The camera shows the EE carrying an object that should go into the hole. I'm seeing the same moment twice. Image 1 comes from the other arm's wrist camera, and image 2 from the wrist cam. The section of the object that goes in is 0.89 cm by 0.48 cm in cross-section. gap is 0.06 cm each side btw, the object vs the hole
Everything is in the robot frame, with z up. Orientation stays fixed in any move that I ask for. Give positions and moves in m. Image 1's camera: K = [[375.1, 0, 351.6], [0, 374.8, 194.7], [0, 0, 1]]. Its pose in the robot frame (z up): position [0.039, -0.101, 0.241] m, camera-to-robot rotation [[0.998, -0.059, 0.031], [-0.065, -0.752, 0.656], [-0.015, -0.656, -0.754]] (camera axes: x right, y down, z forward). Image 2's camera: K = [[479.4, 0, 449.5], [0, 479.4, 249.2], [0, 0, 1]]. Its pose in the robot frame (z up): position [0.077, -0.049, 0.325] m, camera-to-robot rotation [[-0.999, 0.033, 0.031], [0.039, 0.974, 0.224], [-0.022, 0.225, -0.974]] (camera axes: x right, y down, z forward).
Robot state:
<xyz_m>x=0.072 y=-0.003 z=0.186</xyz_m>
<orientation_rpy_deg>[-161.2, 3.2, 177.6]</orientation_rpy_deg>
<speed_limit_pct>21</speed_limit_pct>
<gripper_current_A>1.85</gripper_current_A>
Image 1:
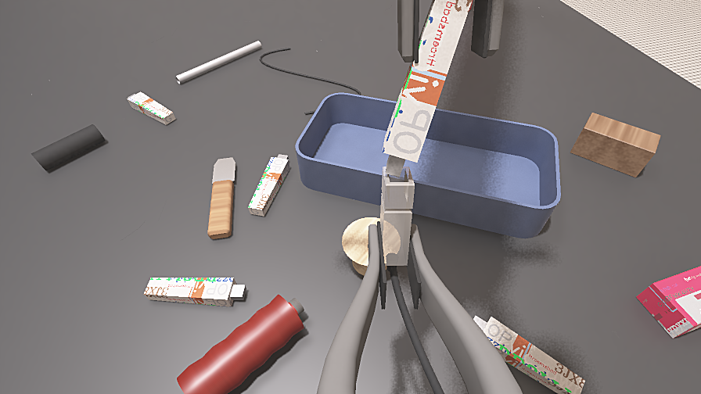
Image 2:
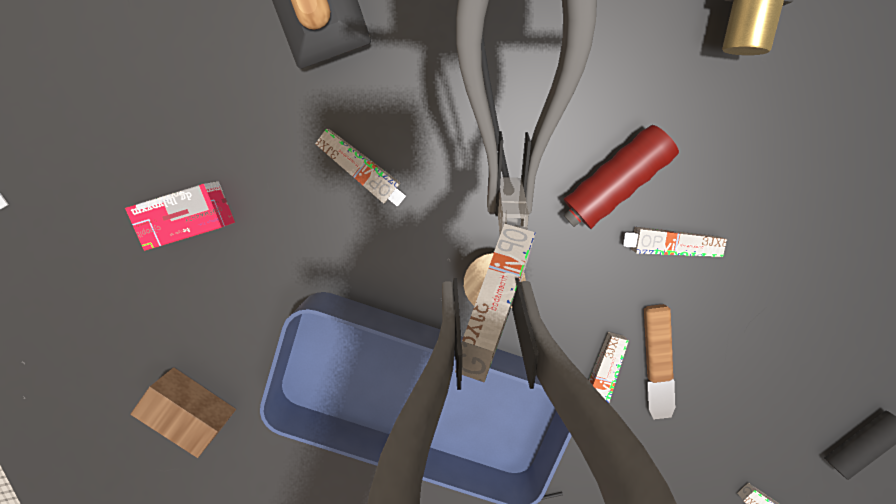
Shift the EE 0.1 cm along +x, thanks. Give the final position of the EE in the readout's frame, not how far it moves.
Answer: x=0.073 y=-0.003 z=0.186
